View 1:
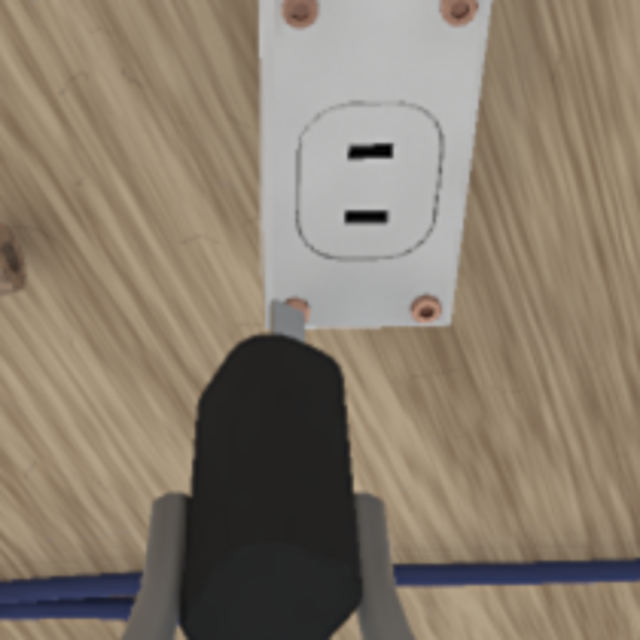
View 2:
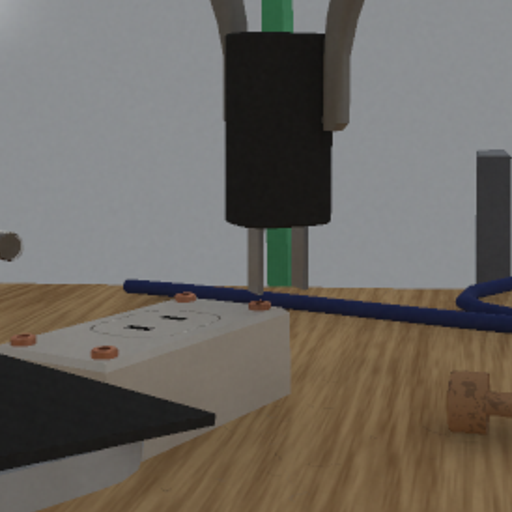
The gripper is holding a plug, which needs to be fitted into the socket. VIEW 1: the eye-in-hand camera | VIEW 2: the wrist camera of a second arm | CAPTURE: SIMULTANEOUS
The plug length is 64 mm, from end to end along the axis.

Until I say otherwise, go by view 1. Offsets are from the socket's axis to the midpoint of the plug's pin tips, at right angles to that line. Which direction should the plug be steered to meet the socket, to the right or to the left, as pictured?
It should be steered to the right.
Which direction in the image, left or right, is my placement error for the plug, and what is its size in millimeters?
Left, 20.8 mm
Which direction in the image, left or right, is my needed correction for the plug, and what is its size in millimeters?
Right, 20.8 mm
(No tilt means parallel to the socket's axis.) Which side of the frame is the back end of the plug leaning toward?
Left
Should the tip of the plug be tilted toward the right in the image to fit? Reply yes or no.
no
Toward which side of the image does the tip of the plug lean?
Right
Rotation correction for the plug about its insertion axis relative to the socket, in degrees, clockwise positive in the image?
-29
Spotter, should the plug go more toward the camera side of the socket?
Yes
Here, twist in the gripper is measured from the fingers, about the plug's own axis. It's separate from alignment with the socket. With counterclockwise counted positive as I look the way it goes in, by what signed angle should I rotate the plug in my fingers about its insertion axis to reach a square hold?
29°
